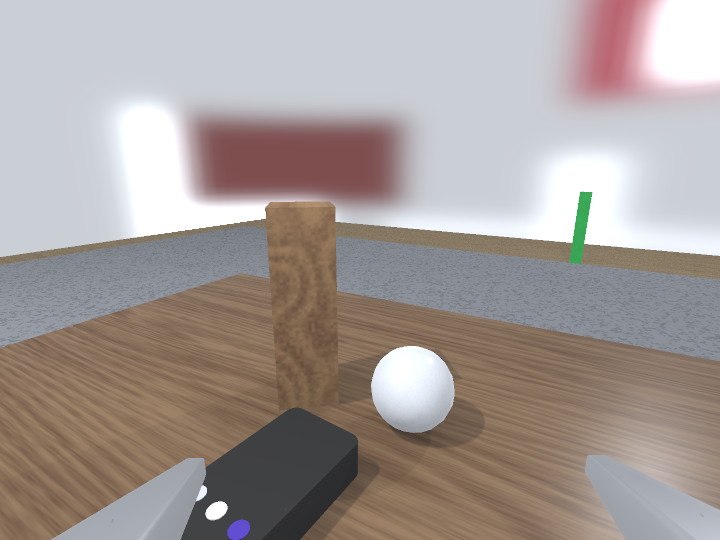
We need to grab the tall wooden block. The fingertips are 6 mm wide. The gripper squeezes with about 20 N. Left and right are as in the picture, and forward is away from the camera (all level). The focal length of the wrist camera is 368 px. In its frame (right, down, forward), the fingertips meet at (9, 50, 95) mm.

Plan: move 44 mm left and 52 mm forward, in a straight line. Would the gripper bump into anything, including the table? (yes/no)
no
